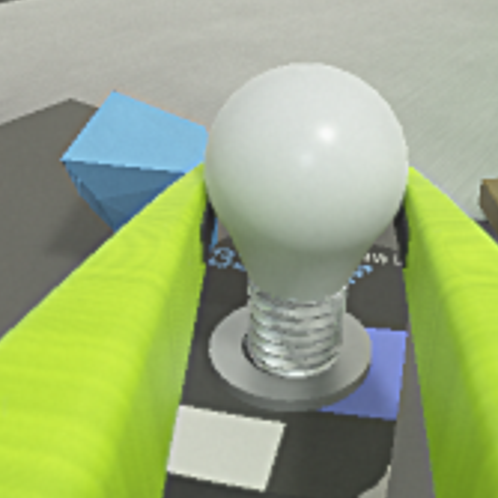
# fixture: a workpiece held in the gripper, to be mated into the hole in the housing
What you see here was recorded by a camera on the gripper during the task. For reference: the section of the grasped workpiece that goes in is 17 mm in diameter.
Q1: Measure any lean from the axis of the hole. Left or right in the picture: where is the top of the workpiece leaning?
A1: Right
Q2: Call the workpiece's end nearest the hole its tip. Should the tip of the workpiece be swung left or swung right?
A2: It should be swung right.
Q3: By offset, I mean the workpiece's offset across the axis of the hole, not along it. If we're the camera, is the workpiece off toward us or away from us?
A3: toward us
